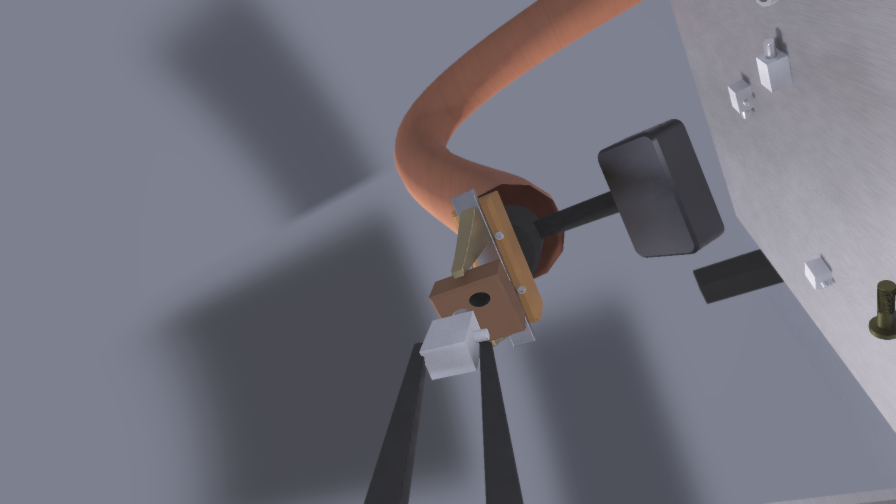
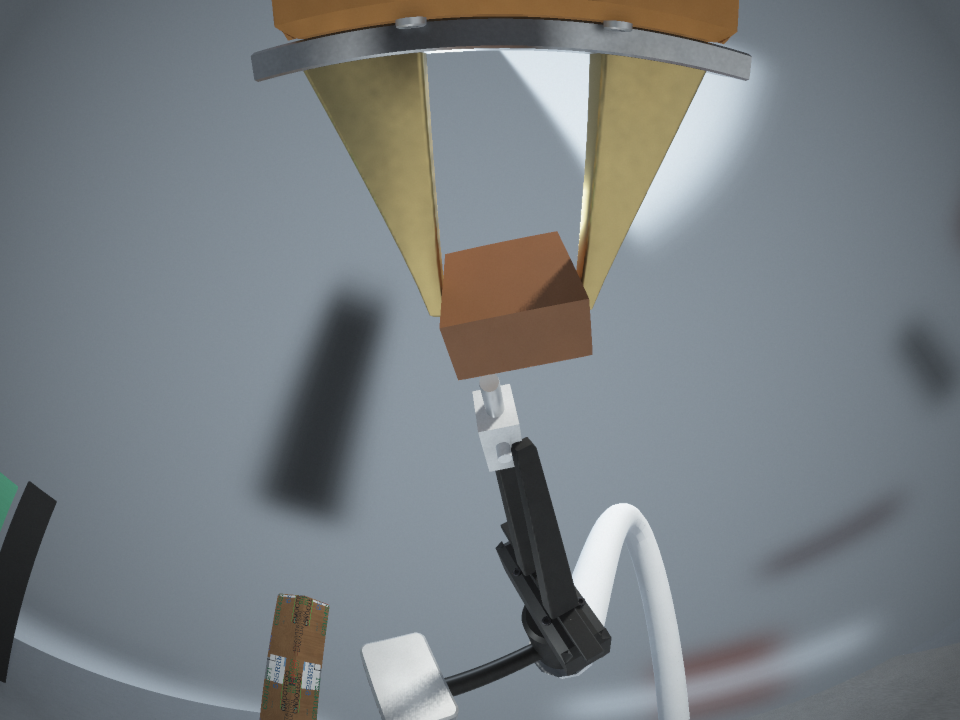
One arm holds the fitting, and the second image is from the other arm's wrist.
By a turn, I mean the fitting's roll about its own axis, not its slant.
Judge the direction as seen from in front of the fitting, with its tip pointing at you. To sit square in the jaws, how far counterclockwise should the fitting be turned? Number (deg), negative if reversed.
18

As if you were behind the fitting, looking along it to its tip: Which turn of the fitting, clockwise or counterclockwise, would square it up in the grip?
Clockwise
